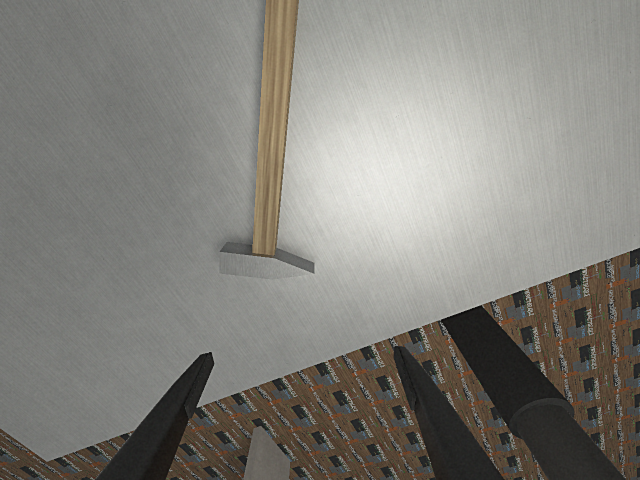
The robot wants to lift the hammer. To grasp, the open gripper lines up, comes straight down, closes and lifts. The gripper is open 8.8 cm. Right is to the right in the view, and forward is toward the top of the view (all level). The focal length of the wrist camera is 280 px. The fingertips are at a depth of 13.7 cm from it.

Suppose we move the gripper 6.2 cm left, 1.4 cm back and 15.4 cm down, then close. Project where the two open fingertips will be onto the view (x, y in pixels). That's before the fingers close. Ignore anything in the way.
[204, 251] and [291, 247]

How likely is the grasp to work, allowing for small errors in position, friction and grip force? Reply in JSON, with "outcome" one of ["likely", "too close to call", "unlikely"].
{"outcome": "unlikely"}
